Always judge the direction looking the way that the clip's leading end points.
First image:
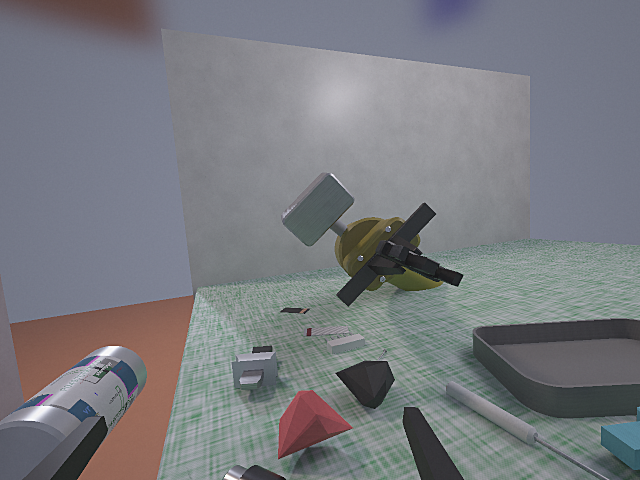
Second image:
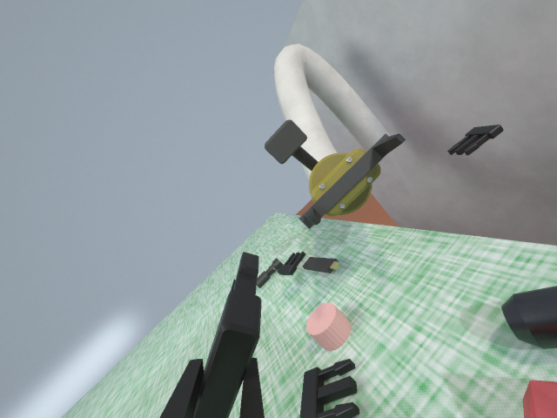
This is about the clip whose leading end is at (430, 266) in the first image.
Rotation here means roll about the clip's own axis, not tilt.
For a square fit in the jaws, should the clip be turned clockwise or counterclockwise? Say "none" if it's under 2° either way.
counterclockwise
